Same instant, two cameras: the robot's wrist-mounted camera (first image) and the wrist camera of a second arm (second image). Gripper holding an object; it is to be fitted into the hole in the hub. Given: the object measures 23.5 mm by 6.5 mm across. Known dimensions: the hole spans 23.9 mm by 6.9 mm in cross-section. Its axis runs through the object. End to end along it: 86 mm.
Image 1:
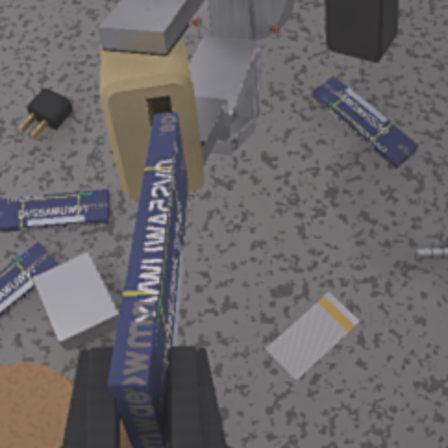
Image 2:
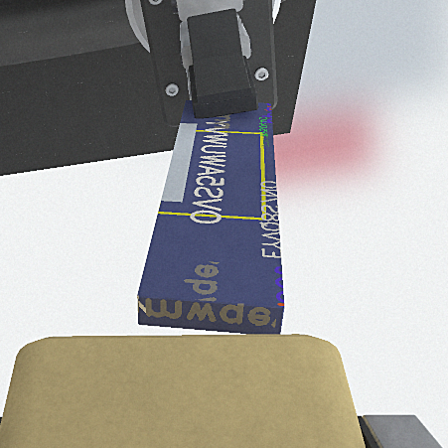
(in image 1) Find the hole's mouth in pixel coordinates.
(163, 130)
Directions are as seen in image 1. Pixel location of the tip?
(171, 149)
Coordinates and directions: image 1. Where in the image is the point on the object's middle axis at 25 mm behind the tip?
(165, 204)
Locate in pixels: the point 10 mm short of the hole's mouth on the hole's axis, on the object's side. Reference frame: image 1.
(166, 152)
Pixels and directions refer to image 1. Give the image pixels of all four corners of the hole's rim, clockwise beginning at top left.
(146, 99), (170, 95), (180, 159), (157, 162)
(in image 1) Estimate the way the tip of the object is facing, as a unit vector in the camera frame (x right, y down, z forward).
[0.10, -0.53, 0.84]
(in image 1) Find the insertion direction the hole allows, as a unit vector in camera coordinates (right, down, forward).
[-0.05, -0.61, 0.79]
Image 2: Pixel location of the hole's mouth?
(212, 368)
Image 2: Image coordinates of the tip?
(208, 316)
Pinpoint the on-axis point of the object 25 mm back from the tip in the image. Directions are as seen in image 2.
(216, 232)
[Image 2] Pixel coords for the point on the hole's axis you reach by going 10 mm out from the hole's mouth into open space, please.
(208, 318)
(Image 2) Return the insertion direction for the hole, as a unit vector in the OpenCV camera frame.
[-0.02, 0.67, -0.74]
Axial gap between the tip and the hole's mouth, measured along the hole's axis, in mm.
8.9 mm
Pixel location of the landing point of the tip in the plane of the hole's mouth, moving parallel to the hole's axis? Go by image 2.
(212, 362)
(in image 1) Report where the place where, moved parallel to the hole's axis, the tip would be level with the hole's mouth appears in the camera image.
(169, 129)
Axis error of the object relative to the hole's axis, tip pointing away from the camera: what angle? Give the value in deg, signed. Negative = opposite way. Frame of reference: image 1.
7
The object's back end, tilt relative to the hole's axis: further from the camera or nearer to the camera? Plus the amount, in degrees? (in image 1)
nearer, 7°
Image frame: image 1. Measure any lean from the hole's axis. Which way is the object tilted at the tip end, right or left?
Right
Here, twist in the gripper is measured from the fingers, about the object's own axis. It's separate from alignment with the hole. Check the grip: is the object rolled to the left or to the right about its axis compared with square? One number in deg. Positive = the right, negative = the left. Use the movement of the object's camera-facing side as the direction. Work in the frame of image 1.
-9
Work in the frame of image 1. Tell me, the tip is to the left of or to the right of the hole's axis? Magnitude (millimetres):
right, 1.6 mm
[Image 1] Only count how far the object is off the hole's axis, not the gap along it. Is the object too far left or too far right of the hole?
right
